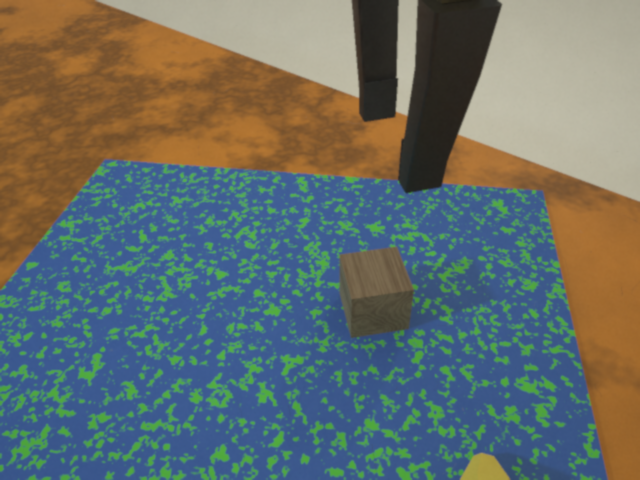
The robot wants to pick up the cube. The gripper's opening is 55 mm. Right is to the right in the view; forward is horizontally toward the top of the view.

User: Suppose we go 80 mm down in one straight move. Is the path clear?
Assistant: No.
